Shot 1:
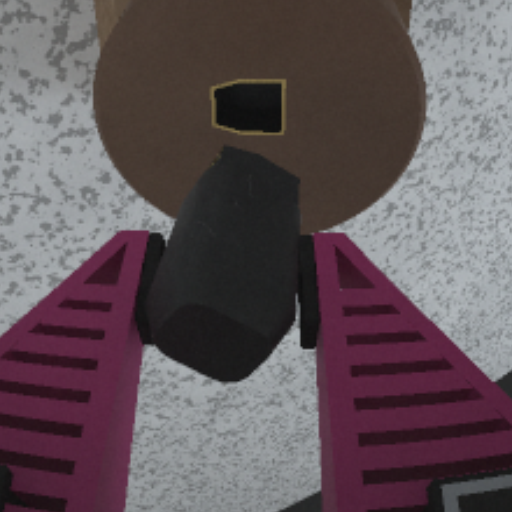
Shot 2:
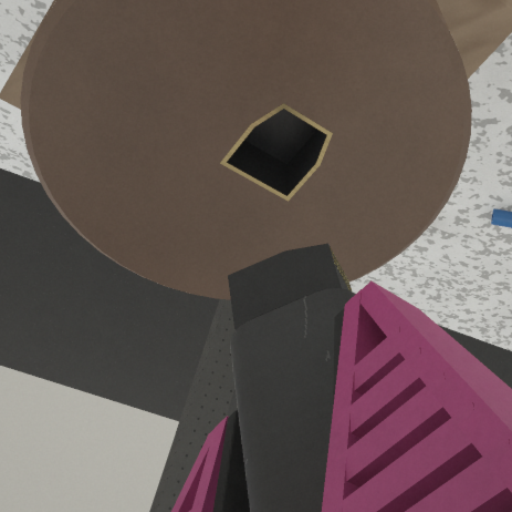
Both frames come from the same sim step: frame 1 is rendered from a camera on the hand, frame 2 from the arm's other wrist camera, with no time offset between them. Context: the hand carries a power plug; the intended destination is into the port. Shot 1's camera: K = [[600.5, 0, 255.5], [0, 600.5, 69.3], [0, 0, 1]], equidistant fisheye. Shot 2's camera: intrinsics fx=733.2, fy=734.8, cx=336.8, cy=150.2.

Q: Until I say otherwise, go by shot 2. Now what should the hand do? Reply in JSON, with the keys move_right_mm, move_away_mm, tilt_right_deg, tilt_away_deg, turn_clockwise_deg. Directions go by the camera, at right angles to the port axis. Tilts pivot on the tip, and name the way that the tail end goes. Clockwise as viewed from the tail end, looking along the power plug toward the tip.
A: {"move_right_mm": -1.8, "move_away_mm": -2.5, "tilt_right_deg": -9, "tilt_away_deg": -2, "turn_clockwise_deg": -32}
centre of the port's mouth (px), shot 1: (248, 107)
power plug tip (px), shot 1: (246, 182)
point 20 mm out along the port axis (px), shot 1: (243, 162)
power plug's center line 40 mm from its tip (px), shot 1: (212, 345)
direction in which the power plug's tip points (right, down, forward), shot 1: [0.09, -0.34, 0.94]
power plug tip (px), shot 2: (292, 281)
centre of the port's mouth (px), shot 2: (280, 151)
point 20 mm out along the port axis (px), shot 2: (280, 224)
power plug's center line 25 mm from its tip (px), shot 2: (327, 436)
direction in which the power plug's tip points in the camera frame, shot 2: [-0.21, -0.58, 0.79]
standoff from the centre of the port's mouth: 29.7 mm
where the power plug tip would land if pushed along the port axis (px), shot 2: (291, 163)
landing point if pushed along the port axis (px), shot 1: (252, 96)
